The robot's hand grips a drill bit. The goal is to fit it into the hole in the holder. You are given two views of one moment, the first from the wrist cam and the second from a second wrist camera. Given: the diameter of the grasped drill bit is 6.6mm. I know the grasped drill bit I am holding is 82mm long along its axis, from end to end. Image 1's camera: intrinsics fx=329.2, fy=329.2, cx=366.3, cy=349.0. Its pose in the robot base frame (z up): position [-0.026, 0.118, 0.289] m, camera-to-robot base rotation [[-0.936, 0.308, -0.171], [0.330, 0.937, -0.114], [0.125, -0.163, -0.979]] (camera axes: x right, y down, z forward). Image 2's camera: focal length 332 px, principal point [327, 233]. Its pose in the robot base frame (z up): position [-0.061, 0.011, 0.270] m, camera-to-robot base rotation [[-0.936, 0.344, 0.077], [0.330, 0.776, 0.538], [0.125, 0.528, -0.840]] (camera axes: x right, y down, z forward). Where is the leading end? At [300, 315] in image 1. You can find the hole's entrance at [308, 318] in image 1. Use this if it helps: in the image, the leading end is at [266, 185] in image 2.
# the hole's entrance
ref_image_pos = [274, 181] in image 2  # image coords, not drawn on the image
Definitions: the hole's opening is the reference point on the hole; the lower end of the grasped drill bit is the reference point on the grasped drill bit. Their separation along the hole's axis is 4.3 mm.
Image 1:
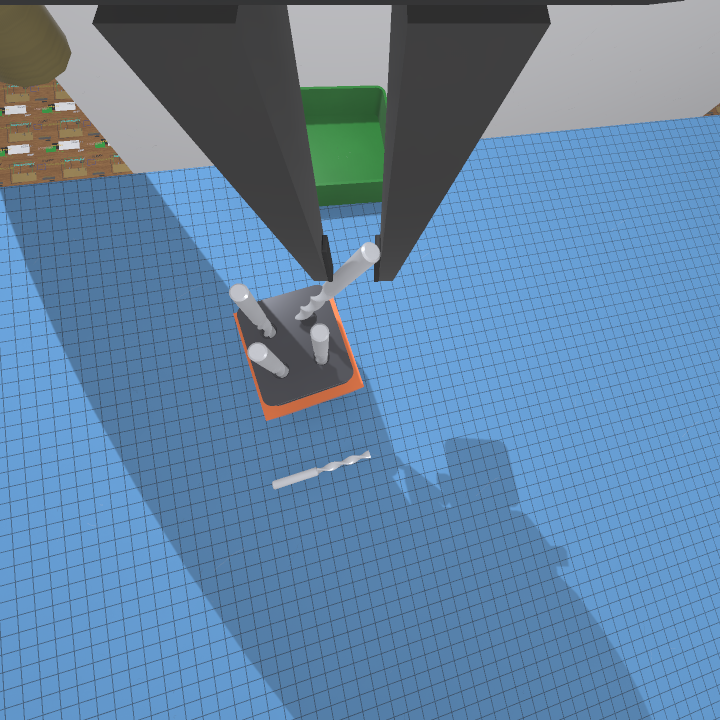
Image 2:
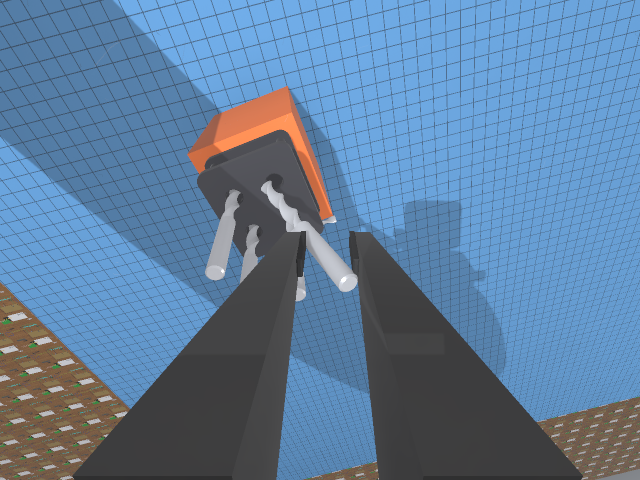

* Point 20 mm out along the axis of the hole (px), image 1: [306, 307]
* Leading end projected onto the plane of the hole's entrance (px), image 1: [300, 318]

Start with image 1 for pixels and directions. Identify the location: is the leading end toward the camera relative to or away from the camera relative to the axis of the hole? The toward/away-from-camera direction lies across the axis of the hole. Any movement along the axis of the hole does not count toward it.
Away

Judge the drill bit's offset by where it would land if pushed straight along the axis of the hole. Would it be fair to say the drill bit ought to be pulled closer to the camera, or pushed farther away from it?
pulled

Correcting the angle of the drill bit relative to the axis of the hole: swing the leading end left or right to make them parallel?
Right

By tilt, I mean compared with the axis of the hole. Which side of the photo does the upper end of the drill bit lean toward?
The right.
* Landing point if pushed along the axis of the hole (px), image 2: [266, 182]
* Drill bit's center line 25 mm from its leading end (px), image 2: [284, 206]
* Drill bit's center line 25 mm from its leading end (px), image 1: [315, 302]
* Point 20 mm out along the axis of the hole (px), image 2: [274, 199]

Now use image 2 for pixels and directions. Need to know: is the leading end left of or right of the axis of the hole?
Left

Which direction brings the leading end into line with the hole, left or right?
Right

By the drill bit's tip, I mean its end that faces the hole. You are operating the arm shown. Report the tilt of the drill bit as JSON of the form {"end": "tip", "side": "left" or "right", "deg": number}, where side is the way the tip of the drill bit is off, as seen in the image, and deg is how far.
{"end": "tip", "side": "left", "deg": 19}

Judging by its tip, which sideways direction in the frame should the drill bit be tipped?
Right
